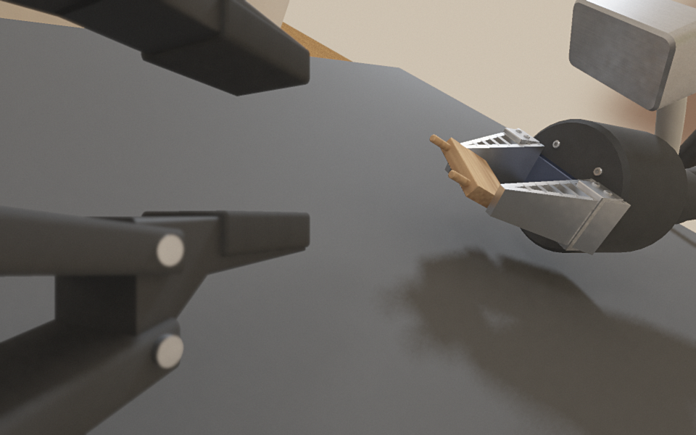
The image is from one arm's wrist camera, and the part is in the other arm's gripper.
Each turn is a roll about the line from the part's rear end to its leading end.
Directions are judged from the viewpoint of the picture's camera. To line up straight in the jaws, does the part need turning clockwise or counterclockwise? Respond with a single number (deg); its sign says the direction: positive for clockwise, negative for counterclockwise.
-13
